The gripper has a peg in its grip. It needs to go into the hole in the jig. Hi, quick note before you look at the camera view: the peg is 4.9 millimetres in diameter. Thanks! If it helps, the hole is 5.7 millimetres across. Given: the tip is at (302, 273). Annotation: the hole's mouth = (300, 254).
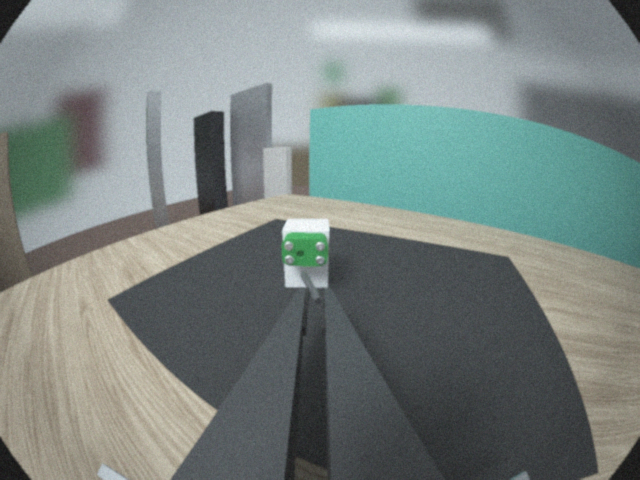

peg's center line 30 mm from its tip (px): (317, 298)
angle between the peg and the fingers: 20°
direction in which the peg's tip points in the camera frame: [-0.34, -0.36, 0.87]
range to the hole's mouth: 17.1 cm
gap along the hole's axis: 16 mm
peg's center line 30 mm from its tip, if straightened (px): (298, 298)
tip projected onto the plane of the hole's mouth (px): (303, 262)
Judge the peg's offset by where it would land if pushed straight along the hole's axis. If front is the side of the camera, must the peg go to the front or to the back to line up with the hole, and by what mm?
To the front, 6 mm.
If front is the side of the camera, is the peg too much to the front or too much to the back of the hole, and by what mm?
Too much to the back, 6 mm.
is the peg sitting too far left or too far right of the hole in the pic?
too far right
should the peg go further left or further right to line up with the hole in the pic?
further left
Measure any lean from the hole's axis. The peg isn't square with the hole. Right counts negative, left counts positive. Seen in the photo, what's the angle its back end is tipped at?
-20°
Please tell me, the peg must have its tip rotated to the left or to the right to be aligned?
To the right.
